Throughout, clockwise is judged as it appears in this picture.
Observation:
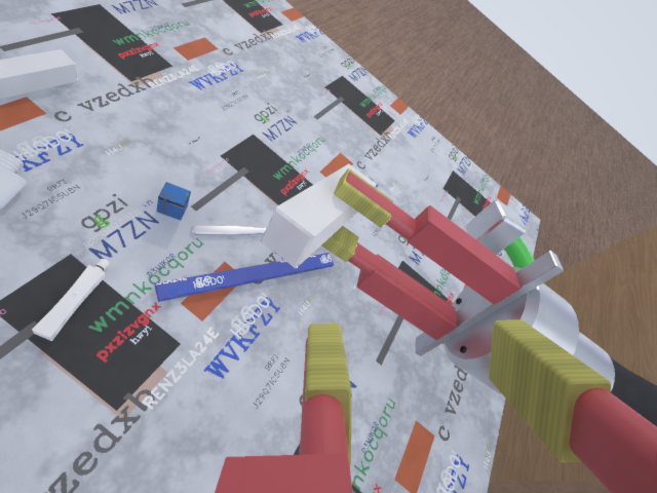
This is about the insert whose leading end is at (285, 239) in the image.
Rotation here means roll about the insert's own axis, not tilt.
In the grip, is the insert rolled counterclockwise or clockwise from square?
Counterclockwise
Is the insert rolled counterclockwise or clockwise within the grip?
Counterclockwise
